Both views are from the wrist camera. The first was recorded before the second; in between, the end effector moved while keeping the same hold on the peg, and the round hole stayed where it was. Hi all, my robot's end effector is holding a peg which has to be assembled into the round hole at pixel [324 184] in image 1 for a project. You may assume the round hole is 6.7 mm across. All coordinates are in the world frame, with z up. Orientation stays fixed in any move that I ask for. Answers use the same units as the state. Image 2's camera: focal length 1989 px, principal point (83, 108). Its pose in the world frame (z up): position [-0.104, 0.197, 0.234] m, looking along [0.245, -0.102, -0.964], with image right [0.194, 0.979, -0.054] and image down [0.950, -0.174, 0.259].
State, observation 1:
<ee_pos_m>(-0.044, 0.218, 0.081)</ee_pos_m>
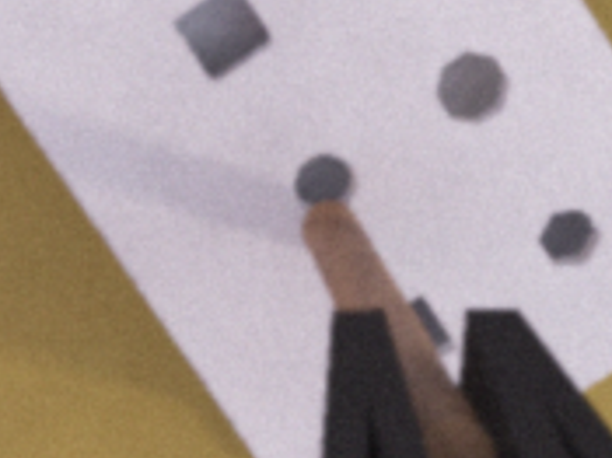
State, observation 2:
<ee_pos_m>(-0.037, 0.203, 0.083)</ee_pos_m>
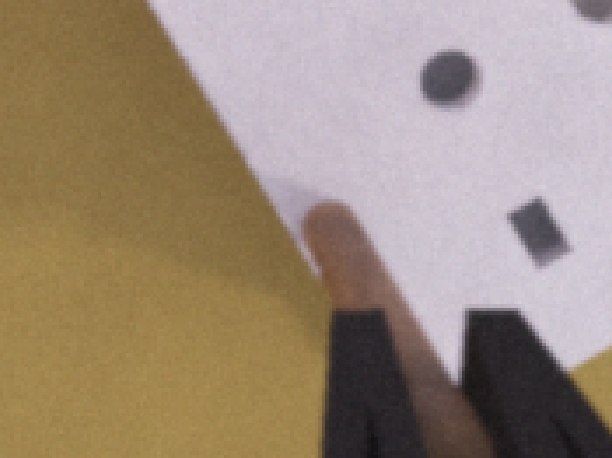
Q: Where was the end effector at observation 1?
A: (-0.044, 0.218, 0.081)
